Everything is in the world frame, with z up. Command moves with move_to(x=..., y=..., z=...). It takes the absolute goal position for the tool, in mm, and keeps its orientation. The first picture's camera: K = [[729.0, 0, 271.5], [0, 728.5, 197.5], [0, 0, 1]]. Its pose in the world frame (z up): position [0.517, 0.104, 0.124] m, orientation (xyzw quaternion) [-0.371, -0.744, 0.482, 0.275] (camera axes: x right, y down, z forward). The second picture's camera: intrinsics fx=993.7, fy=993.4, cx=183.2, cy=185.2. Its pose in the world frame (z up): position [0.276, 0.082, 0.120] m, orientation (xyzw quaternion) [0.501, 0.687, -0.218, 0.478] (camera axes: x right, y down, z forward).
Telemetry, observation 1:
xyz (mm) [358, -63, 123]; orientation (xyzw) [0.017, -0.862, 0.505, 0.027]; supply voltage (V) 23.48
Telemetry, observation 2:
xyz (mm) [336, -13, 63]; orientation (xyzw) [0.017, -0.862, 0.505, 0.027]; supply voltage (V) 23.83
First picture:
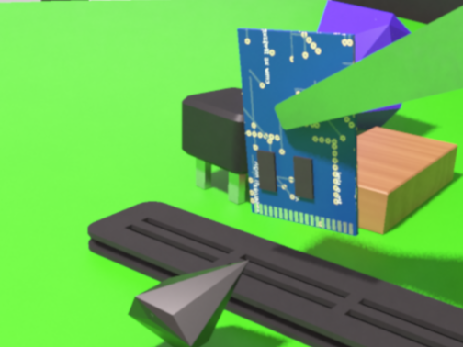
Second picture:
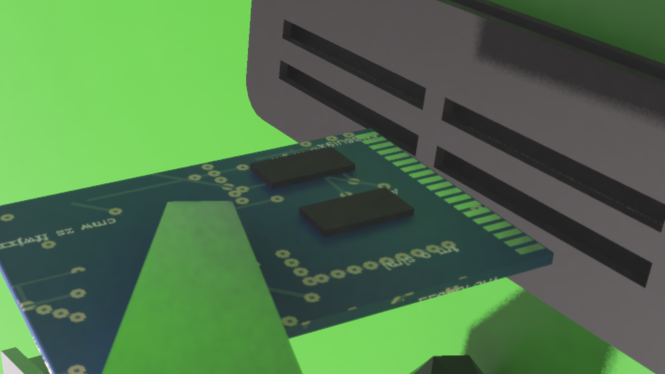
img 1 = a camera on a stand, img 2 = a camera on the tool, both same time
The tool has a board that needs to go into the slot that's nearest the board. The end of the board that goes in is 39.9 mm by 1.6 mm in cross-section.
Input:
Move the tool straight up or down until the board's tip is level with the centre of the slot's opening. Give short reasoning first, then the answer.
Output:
Now at [336, -13, 63]
Move by [0, 0, -20]
x: 336 + 0 = 336
y: -13 + 0 = -13
z: 63 - 20 = 43
Answer: move_to(x=336, y=-13, z=43)
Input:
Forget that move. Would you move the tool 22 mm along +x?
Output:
move_to(x=358, y=-13, z=63)
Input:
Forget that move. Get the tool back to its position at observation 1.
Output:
move_to(x=358, y=-63, z=123)
